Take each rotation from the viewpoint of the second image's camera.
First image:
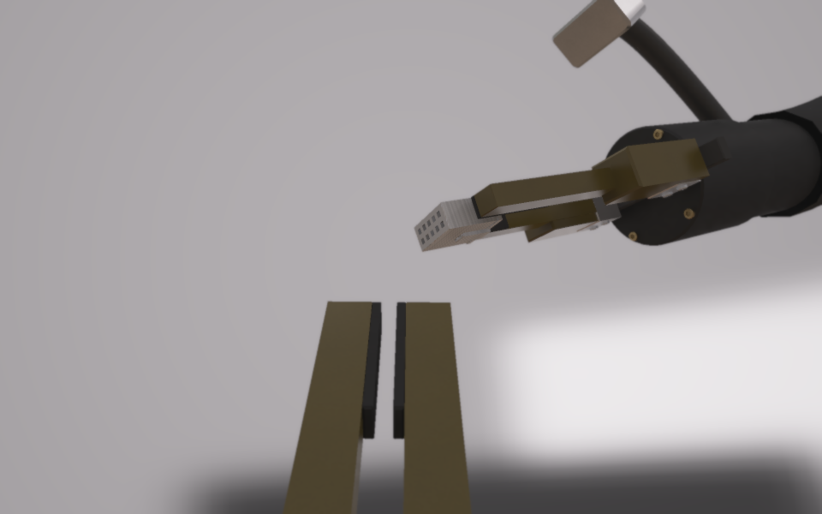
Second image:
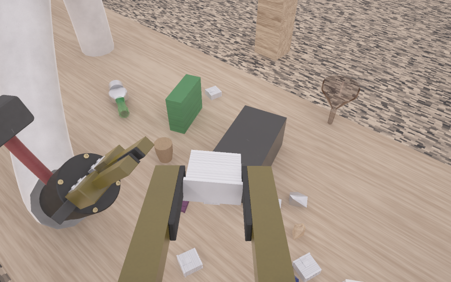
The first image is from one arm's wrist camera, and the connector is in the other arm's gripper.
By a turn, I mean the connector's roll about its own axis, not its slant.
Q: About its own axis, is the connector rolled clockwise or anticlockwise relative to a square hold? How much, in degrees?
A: 4 deg clockwise
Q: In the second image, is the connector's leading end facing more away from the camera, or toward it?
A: away
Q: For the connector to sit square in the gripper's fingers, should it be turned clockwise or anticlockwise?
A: anticlockwise
